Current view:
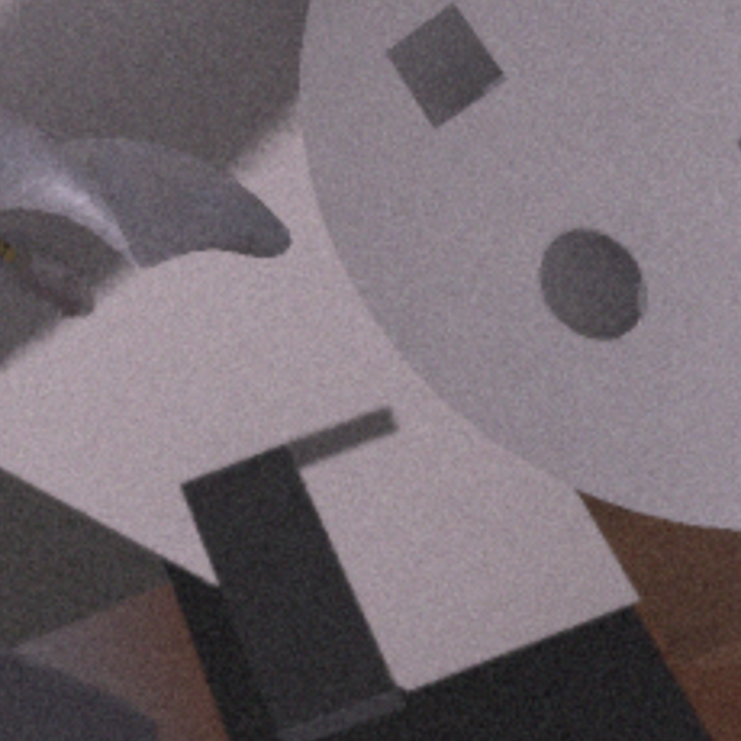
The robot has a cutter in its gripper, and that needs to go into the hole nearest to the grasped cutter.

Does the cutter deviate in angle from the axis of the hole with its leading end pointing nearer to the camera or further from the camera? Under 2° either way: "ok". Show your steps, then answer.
Leading end at (242, 226)
30 mm back along its center line: (61, 184)
If it were straight, that would be at (61, 184)
The difference has a component of 0.0 px nearer to the camera
At about 7.82 px/mm, that's 0.0 / 7.82 = 0.0 mm
Its rear end leans asin(0.0 / 30) = 0° that way
Final answer: ok
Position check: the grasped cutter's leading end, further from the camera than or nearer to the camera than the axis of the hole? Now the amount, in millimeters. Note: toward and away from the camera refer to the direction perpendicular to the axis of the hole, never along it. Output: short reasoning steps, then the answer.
Leading end at (242, 226), hole at (589, 283)
Gap along the axis ≈ 88.3 mm
Pushed straight in, it lands at (611, 314)
Its miss has a component of 23.2 px nearer to the camera
Scale that way ≈ 7.6 px/mm
Offset = 23.2 / 7.6 = 3.1 mm
Final answer: 3.1 mm nearer
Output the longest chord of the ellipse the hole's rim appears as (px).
118
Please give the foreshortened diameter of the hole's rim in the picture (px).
96
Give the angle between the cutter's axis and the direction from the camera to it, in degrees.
35
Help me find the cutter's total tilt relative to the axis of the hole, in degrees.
0
